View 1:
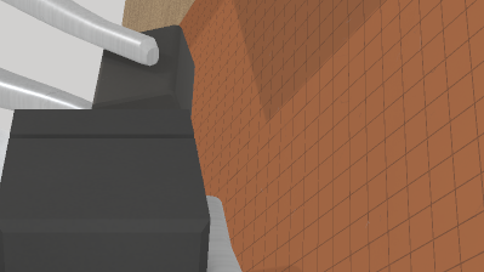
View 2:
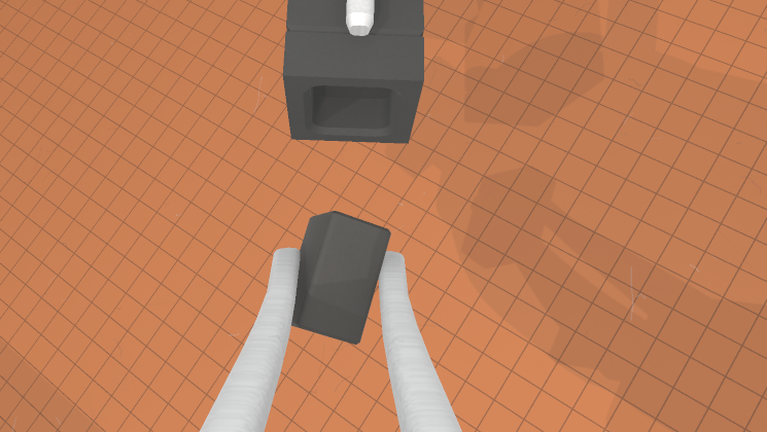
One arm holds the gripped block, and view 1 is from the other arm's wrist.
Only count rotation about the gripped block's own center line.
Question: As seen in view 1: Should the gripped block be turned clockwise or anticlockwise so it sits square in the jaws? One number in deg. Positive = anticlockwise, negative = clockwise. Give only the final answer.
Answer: -18

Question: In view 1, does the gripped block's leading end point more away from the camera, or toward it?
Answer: toward
